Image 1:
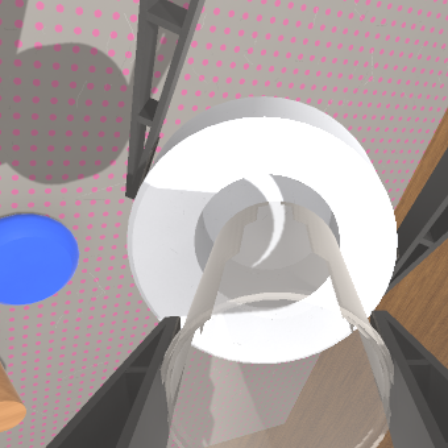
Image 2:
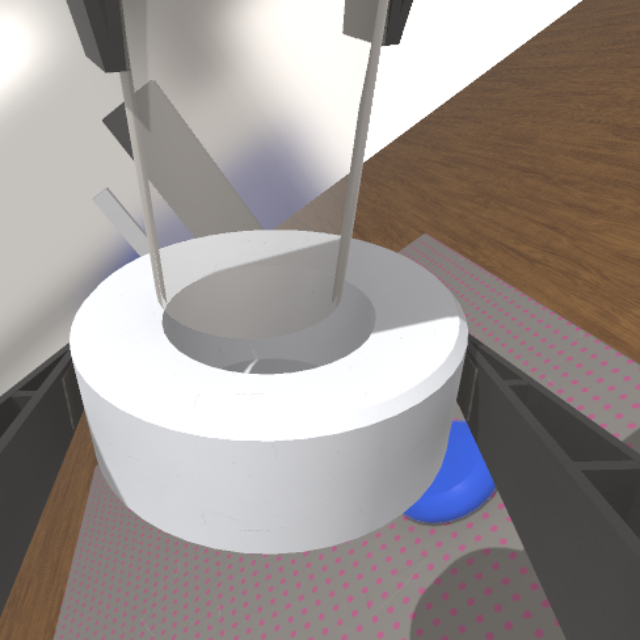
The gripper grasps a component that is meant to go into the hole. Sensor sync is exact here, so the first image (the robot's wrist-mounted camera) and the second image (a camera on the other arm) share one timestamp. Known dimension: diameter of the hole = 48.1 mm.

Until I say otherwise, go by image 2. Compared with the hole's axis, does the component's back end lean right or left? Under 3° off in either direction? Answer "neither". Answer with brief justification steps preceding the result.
Leading end at (249, 284)
50 mm back along its center line: (248, 38)
If it were straight, that would be at (239, 36)
The difference has a component of 9.1 px right
At about 5.65 px/mm, that's 9.1 / 5.65 = 1.6 mm
Its back end leans asin(1.6 / 50) = 2° that way, so its leading end points left
Answer: neither
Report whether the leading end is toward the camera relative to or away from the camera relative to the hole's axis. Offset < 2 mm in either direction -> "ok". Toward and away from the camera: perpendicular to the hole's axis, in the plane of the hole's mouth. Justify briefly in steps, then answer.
Image 2: leading end at (249, 284), hole at (268, 311)
Image 1: leading end at (275, 263), hole at (267, 245)
Let g be the gap along the axis, d the offset away from image 2's camera, and s the offset to the right in image 2
s ≈ -4.0 mm
In image 2 it looks 6.1 mm out along the axis: 0.86 g + 0.5 d + 0.01 s = 6.1
In image 1 it looks 5.9 mm out along the axis: 0.42 g + 0.84 d - 0.36 s = 5.9
Solving: g = 5.7 mm, d = 2.5 mm
Answer: Away
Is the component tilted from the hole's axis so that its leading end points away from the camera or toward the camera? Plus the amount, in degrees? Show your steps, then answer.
Leading end at (249, 284)
50 mm back along its center line: (248, 38)
If it were straight, that would be at (239, 36)
The difference has a component of 1.5 px toward the camera
At about 0.61 px/mm, that's 1.5 / 0.61 = 2.5 mm
Its back end leans asin(2.5 / 50) = 3° that way, so its leading end points away from the camera
Answer: 3° away
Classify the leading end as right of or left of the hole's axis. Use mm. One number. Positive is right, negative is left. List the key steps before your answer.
Leading end at (249, 284), hole at (268, 311)
Gap along the axis ≈ 5.6 mm
Pushed straight in, it lands at (250, 306)
Its miss has a component of 17.7 px left
Scale that way ≈ 4.37 px/mm
Offset = 17.7 / 4.37 = 4.1 mm
Answer: -4.1
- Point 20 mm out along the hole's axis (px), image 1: (267, 273)
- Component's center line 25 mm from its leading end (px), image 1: (275, 297)
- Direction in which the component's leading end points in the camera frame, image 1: [0.02, -0.47, 0.88]
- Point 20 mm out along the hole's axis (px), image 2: (266, 228)
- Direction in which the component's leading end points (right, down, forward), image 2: [-0.01, 0.81, 0.58]
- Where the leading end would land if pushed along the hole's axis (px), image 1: (275, 256)
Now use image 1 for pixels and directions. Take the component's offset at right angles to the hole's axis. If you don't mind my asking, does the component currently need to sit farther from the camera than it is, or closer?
closer
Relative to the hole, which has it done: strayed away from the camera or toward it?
away
